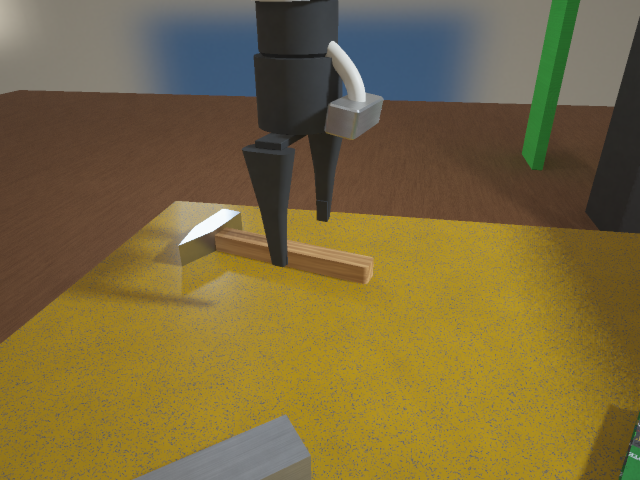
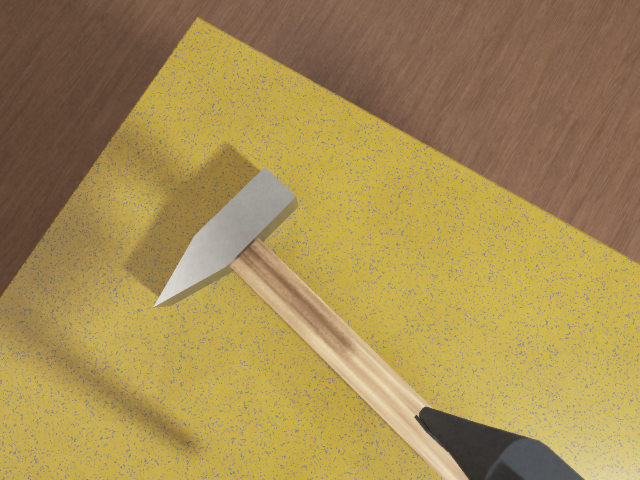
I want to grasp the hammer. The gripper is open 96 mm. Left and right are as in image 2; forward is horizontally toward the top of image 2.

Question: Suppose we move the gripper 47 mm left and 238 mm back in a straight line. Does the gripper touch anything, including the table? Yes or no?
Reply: No
